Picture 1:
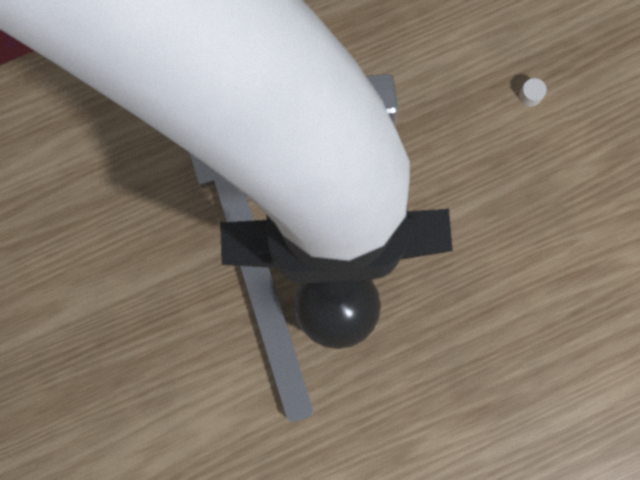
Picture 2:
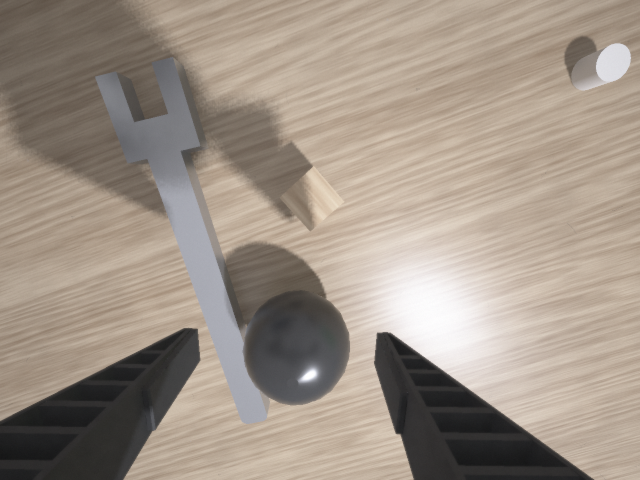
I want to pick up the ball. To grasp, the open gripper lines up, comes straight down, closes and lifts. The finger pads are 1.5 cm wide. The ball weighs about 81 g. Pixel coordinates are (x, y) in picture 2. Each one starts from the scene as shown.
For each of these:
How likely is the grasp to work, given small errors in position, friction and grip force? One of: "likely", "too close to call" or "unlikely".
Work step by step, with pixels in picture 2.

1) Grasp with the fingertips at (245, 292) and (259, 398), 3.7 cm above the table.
Way in: clear.
The fingers overlap it by 2.1 cm from their tips.
They meet a corner or a slope.
That's too steep for friction to hold.
Answer: unlikely

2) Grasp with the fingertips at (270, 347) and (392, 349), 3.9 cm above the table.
Way in: a finger hits the ball at (262, 374).
Answer: unlikely

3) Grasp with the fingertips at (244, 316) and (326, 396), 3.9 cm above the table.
Way in: clear.
The fingers overlap it by 2.5 cm from their tips.
Width at the pads: 6.0 cm
Once gripped, the pads press on it about 10° from head-on.
Weight: about 81 g
Center of mass: (297, 343), 0.7 cm horizontally from the middle of where it's gripped
The pads can hold that.
Answer: likely
